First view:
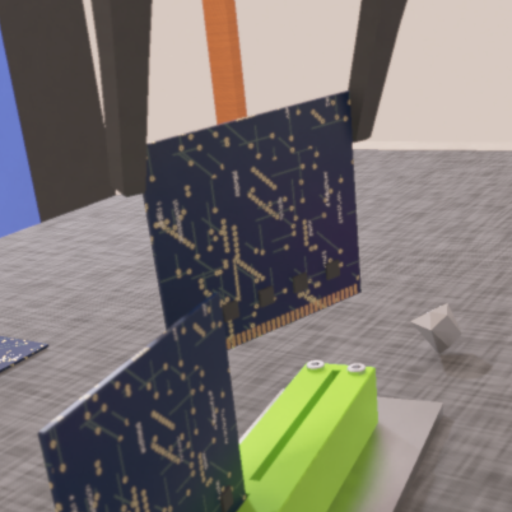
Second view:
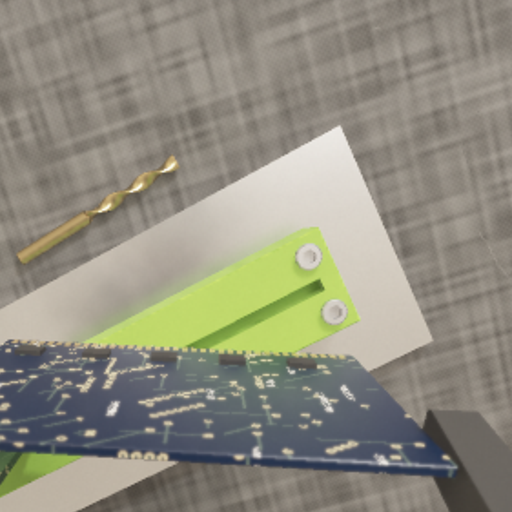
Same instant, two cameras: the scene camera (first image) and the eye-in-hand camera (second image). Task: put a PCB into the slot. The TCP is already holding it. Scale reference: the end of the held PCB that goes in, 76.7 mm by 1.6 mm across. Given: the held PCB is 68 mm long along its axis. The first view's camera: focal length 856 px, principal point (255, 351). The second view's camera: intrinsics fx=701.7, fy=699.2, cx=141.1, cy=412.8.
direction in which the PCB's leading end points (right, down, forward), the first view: [0.11, 0.89, 0.44]
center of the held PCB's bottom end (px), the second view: (177, 350)
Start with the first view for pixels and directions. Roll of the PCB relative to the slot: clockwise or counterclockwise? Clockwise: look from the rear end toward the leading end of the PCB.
clockwise
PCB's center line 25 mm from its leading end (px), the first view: (265, 256)
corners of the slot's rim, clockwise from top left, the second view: (58, 410), (319, 278), (325, 290), (64, 421)
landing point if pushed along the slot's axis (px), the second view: (177, 331)
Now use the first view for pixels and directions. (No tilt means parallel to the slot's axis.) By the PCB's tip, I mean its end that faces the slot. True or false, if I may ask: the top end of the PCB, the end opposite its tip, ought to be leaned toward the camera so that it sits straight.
False
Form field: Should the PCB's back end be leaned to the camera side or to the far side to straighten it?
The back end should be leaned 3° to the far side.
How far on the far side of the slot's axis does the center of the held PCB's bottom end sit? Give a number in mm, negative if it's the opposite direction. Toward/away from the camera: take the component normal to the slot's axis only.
2.7
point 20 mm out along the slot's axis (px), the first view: (295, 364)
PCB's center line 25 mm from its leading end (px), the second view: (172, 377)
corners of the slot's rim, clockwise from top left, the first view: (332, 369), (341, 370), (259, 481), (248, 479)
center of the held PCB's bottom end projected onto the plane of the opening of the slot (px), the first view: (282, 416)
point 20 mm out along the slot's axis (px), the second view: (188, 365)
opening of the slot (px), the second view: (187, 352)
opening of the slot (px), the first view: (300, 418)
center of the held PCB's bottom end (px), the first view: (273, 329)
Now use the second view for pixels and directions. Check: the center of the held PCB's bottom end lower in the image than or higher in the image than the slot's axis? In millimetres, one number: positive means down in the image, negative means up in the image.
-5.7
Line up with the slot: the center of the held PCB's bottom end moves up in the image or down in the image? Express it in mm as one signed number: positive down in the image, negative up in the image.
5.7
